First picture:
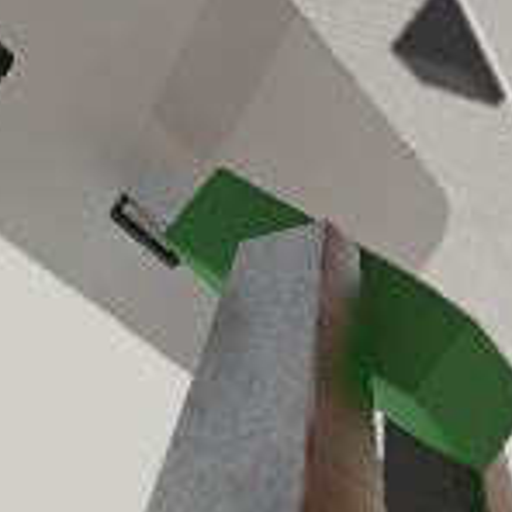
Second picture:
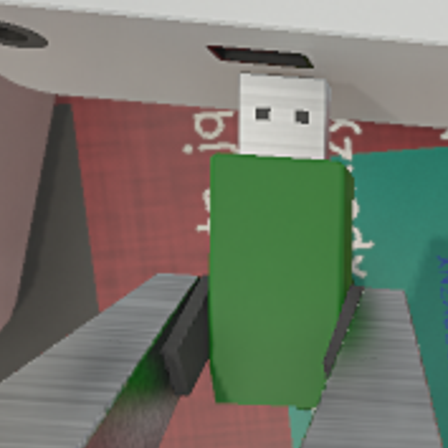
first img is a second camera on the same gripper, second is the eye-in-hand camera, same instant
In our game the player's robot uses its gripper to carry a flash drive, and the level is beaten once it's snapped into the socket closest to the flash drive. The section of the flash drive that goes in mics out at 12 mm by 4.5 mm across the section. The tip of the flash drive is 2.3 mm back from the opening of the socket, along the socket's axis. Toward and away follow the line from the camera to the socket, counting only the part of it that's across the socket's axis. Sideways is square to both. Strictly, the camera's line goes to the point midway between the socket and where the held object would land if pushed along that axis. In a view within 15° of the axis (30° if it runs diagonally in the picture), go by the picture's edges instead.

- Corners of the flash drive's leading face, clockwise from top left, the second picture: [239, 71], [326, 78], [331, 87], [247, 81]
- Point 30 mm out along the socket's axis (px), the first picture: [335, 342]
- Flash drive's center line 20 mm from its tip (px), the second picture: [284, 219]
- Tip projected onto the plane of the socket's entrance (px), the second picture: [287, 63]
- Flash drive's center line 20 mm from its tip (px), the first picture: [281, 276]
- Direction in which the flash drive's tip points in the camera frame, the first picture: [-0.66, -0.39, 0.64]
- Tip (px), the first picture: [165, 204]

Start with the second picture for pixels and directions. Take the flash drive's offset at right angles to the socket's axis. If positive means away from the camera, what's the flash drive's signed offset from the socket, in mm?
+0.9 mm

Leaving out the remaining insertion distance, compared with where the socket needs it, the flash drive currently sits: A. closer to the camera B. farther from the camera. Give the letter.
B

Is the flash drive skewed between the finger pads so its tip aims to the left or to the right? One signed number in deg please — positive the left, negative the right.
1
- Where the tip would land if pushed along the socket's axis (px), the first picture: [153, 196]
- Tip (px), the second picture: [286, 79]

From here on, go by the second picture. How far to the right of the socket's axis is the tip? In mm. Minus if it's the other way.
3.5

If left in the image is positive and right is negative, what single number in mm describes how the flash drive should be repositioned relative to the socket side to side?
+3.5 mm
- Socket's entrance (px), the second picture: [261, 57]
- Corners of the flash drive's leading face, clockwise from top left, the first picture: [148, 158], [205, 216], [180, 247], [121, 190]
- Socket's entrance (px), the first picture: [158, 222]

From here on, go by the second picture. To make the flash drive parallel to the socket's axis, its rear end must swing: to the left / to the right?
Left

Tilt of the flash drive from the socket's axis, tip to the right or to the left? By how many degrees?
2° left
